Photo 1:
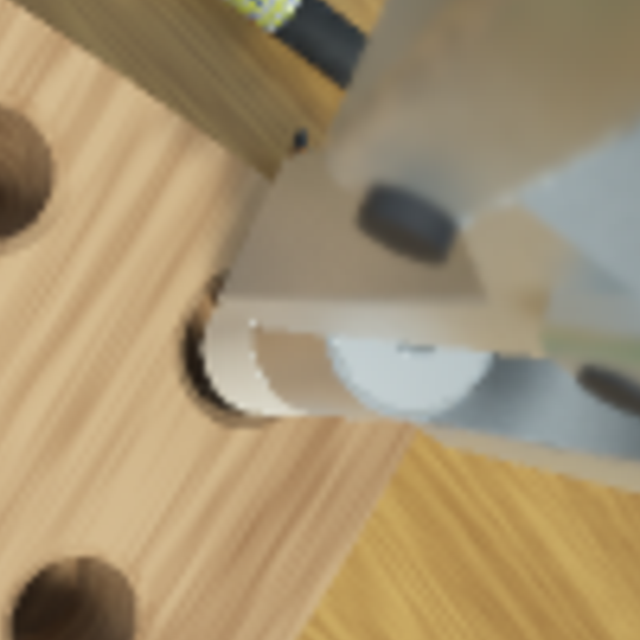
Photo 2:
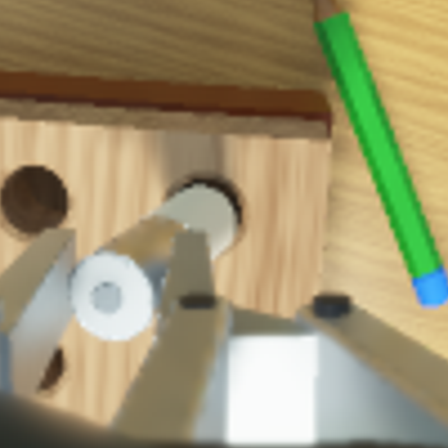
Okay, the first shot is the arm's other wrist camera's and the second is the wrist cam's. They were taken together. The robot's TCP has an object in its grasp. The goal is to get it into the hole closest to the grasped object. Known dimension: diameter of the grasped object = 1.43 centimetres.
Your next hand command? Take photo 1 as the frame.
Swing the object's back end 3° down in the image and 12° away from the camera, pivoting on its leading end. Then slide it straight in.

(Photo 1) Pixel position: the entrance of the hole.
(249, 347)

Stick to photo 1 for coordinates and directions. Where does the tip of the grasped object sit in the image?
(265, 348)

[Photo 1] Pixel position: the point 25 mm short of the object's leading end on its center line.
(326, 337)

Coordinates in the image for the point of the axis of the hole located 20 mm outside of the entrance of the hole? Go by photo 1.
(329, 355)

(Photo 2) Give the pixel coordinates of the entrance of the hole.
(204, 216)

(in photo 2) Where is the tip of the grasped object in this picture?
(201, 221)

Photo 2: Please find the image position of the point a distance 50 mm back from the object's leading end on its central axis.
(108, 297)

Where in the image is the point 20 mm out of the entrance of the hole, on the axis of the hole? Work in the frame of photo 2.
(196, 239)

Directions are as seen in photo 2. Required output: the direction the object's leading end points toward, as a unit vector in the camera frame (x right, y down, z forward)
[0.26, -0.03, 0.96]

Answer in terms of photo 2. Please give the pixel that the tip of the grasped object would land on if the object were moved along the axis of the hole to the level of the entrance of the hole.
(203, 215)

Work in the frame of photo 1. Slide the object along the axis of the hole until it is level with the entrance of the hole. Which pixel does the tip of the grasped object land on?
(248, 346)

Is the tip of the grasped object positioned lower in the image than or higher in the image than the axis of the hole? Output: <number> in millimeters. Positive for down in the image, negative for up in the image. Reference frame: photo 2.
0

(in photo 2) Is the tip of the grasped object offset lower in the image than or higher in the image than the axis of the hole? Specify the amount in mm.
0 mm
